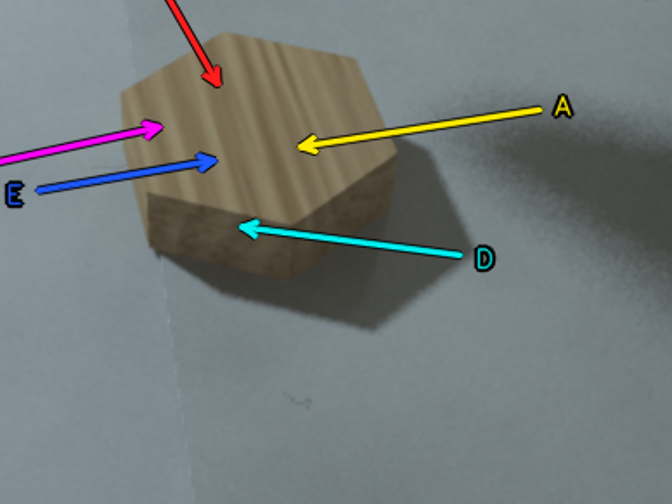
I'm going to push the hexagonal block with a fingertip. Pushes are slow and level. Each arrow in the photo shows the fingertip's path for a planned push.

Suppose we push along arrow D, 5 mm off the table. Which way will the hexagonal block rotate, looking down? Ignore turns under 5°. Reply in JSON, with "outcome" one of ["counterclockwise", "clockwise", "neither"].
{"outcome": "clockwise"}

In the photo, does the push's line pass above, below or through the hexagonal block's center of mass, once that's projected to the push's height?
Below it

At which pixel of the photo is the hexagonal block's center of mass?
(254, 150)

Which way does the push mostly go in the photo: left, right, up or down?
left
